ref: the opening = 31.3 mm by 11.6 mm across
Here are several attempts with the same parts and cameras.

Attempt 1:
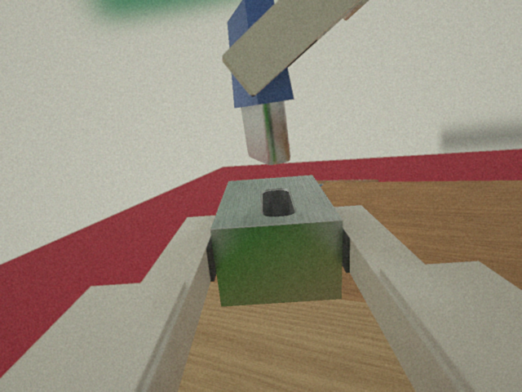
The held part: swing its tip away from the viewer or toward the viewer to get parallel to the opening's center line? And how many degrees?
Away, 1°

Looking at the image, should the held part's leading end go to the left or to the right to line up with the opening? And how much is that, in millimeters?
Right, 2.5 mm

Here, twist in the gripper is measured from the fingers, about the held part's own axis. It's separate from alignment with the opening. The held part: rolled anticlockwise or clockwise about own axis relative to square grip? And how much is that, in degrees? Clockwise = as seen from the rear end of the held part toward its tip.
Anticlockwise, 19°

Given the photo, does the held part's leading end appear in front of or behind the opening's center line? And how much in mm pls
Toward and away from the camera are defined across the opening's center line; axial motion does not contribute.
Behind, 0.1 mm
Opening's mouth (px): (277, 200)

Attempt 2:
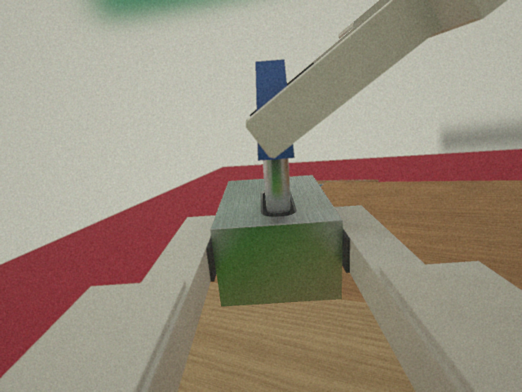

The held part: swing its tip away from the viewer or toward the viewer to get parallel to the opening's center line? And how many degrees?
0°

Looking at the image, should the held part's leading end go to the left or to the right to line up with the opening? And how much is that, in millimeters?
0.0 mm

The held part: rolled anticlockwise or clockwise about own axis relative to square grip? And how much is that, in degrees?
0°

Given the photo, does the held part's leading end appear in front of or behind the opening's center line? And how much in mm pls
0.0 mm
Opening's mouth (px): (277, 200)

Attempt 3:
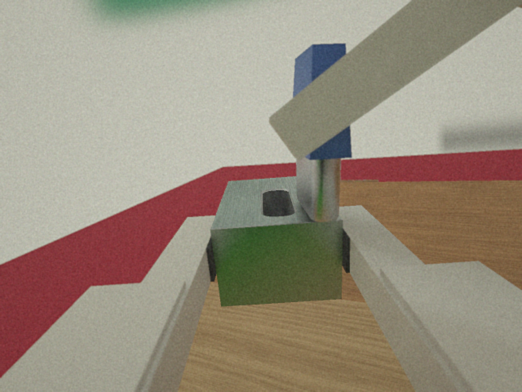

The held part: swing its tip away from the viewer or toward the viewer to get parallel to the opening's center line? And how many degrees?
Away, 2°

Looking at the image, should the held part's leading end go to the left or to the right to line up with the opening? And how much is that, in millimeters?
Left, 14.1 mm

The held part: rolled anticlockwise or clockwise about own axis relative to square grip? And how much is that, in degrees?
Anticlockwise, 20°

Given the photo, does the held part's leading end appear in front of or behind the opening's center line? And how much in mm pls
In front, 12.3 mm
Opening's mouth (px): (277, 200)

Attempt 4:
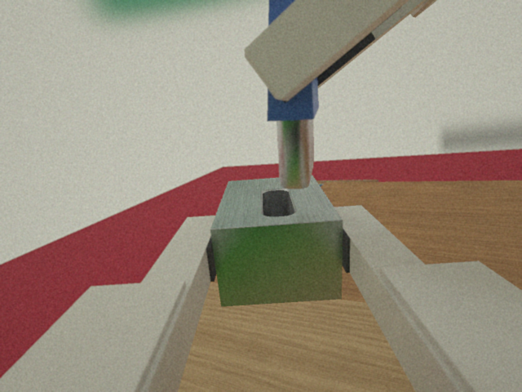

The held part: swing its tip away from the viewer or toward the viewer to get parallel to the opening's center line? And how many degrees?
Toward, 3°

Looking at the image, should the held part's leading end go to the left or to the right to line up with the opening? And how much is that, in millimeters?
Left, 8.2 mm

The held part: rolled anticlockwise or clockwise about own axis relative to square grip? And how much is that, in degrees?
Clockwise, 2°

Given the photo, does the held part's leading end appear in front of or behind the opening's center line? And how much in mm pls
In front, 14.9 mm
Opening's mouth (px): (277, 200)

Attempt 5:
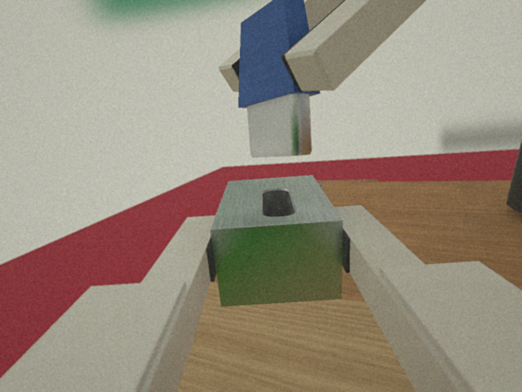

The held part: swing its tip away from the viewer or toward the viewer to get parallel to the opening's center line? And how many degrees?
Away, 9°

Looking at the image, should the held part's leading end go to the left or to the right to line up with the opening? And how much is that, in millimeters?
Left, 1.8 mm

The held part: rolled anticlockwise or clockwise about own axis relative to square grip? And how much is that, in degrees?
Anticlockwise, 6°

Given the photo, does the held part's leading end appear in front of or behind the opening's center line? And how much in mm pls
In front, 1.4 mm
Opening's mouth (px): (277, 200)

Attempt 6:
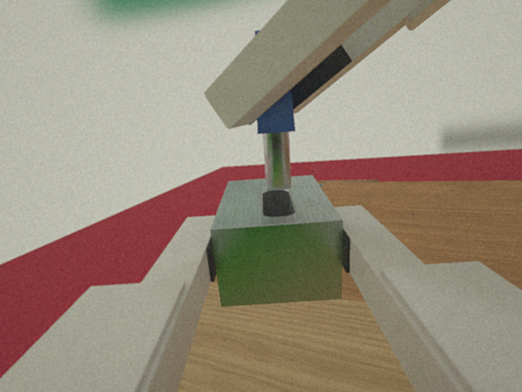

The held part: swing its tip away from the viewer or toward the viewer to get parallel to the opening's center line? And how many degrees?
0°

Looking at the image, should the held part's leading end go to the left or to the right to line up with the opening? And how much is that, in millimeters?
Left, 0.6 mm

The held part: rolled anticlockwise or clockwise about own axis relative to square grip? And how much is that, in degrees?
Anticlockwise, 26°

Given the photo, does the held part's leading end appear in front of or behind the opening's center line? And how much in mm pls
Behind, 0.2 mm
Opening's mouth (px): (277, 200)

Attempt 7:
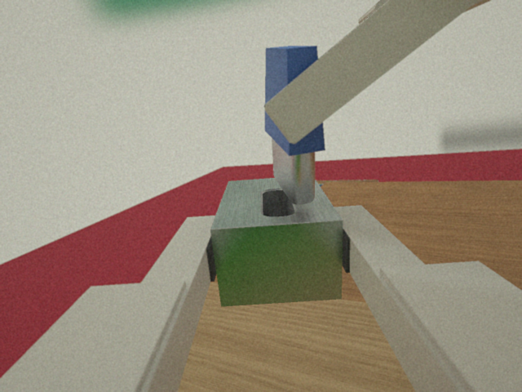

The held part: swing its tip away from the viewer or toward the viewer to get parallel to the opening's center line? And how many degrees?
Toward, 10°

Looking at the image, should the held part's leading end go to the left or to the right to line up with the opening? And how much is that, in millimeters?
Left, 6.4 mm

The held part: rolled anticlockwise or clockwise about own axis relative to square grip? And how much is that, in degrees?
Anticlockwise, 15°

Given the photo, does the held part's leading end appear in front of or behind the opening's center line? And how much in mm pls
Behind, 1.1 mm
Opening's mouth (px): (277, 200)

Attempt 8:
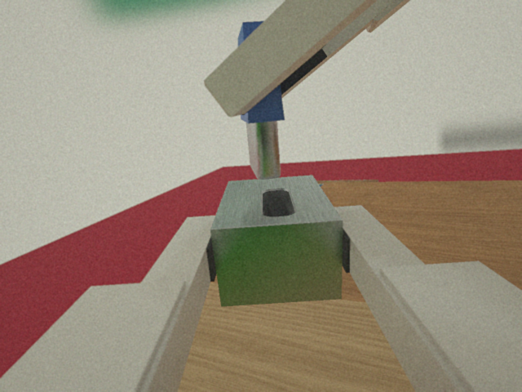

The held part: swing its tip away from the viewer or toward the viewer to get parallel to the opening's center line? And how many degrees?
Away, 1°

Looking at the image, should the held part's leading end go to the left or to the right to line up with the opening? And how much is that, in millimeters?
Right, 4.3 mm

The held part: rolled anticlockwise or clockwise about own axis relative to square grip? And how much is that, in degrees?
Anticlockwise, 21°

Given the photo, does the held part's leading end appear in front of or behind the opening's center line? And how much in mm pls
Behind, 3.5 mm
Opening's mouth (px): (277, 200)
